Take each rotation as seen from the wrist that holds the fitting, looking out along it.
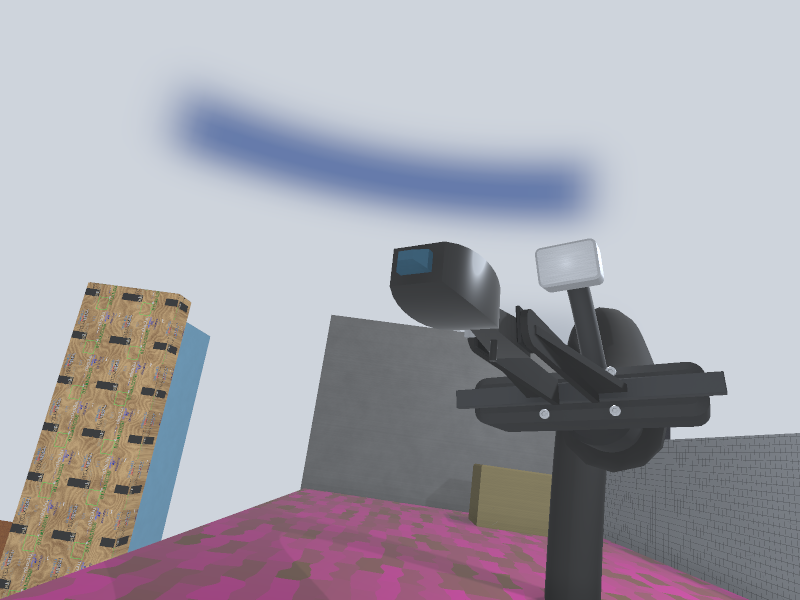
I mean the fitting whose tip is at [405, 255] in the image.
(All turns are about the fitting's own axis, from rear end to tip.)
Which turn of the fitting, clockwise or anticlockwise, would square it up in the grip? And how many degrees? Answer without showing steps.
5° clockwise

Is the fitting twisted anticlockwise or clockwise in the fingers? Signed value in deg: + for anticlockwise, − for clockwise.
5
